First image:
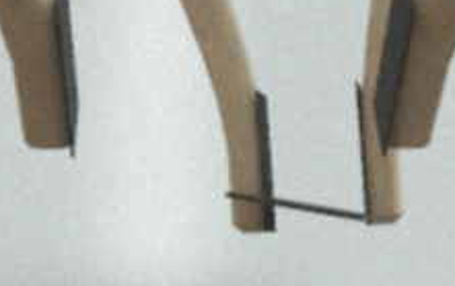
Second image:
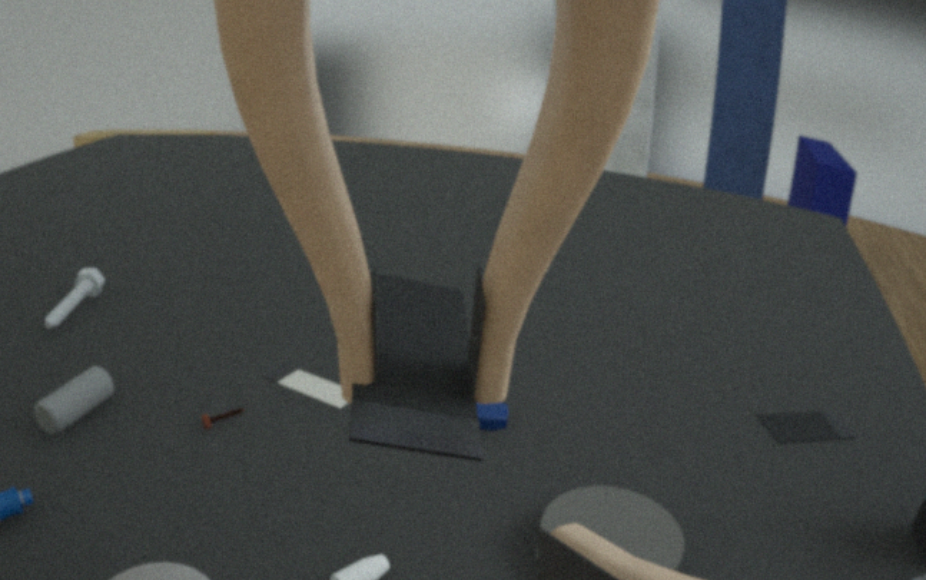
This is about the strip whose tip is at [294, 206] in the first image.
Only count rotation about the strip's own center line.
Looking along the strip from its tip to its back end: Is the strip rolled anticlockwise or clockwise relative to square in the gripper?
Clockwise
